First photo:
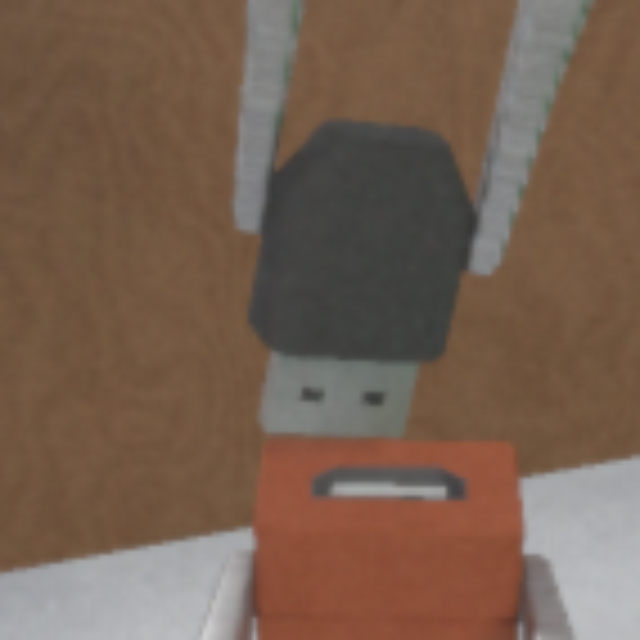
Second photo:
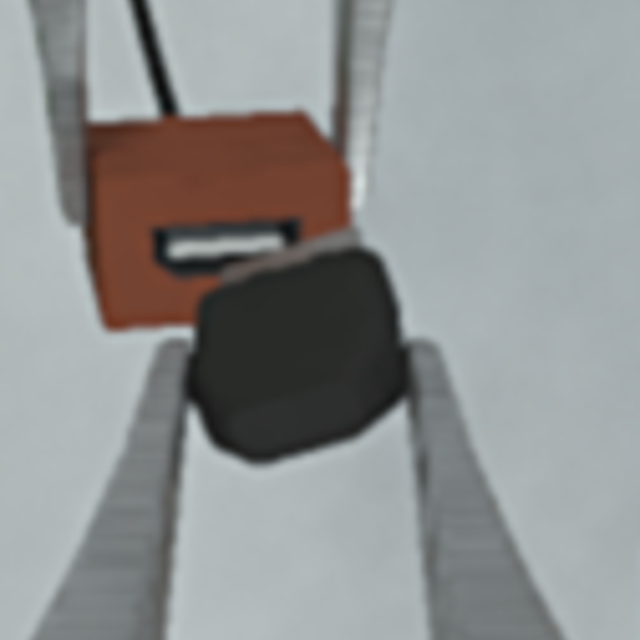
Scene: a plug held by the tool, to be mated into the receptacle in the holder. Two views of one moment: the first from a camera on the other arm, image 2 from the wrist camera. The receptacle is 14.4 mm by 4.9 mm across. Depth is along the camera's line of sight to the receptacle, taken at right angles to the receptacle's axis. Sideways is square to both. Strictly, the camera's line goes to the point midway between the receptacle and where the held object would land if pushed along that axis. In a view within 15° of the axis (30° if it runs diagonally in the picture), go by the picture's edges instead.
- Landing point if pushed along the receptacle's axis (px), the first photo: (327, 481)
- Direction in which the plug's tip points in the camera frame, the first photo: [-0.19, 0.92, 0.34]
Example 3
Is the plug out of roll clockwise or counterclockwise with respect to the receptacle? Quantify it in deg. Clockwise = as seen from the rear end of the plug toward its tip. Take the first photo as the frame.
Counterclockwise, 19°
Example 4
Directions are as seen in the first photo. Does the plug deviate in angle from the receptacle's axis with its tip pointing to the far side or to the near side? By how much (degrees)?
Near side, 8°
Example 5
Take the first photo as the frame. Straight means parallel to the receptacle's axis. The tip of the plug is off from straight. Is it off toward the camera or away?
toward
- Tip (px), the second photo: (298, 264)
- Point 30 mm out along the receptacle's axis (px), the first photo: (393, 204)
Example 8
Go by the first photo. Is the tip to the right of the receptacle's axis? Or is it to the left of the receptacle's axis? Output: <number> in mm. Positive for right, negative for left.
-6.0
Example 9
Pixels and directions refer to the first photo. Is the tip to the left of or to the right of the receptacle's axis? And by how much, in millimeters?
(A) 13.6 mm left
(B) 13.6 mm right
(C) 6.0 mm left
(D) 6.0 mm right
C
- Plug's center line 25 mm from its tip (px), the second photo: (298, 395)
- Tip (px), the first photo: (327, 427)
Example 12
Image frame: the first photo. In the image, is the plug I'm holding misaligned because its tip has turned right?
No
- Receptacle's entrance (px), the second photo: (227, 248)
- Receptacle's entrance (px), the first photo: (389, 482)
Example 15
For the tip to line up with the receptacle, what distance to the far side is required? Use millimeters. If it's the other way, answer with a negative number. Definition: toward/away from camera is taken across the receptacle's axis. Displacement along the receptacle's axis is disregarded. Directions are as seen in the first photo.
-0.1
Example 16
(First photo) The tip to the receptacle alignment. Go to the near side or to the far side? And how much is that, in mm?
Near side, 0.1 mm
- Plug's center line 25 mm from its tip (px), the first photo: (377, 181)
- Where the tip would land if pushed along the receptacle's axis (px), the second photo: (286, 244)
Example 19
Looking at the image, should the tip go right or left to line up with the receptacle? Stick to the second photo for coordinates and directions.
Left
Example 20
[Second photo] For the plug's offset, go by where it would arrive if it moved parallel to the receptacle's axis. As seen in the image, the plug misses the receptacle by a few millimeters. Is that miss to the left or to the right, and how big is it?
To the right, 5.5 mm
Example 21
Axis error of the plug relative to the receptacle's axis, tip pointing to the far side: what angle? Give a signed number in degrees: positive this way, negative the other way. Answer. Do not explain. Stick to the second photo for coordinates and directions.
-3
